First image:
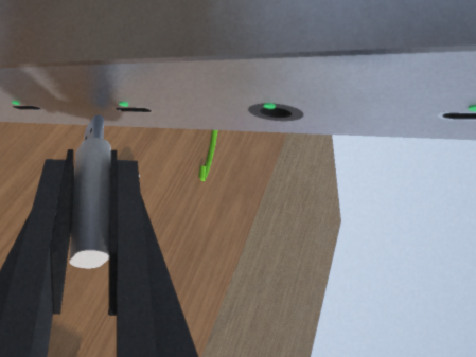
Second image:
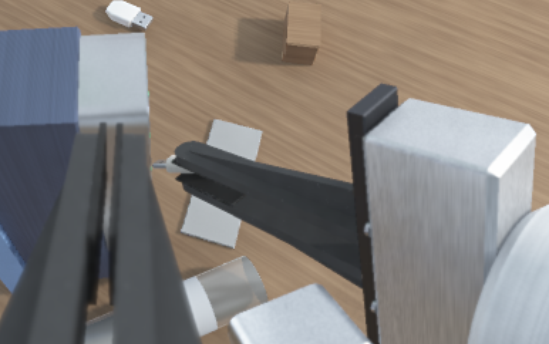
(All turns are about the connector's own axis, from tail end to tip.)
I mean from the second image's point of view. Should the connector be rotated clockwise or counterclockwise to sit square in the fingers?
Counterclockwise
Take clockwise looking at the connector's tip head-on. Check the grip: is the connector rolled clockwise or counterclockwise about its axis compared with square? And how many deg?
Counterclockwise, 22°
